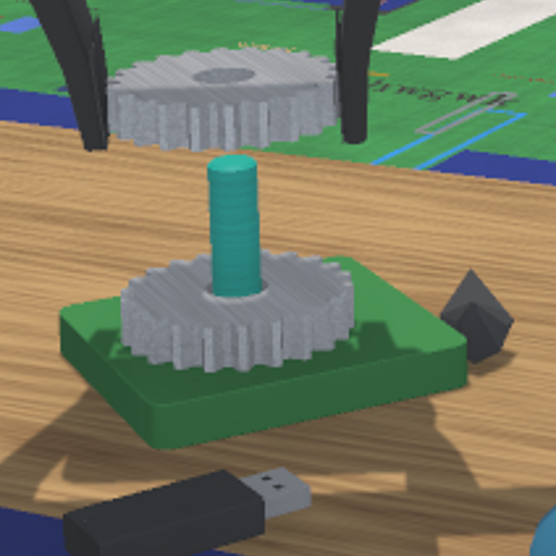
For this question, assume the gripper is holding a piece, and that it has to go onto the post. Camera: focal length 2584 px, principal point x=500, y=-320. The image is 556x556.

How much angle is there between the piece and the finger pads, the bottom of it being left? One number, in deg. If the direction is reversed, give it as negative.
0
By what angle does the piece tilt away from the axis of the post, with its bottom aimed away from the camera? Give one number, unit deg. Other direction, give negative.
0
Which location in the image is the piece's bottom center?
x=225, y=118
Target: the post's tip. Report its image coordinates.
x=232, y=160
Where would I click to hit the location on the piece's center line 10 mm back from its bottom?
x=224, y=77
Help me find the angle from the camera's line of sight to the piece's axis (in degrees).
75°
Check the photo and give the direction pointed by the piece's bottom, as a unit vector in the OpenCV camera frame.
[0.03, 0.99, 0.10]
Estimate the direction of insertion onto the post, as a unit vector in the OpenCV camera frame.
[0.03, 0.99, 0.10]
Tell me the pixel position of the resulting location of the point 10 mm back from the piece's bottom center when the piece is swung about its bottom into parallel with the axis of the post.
x=224, y=77
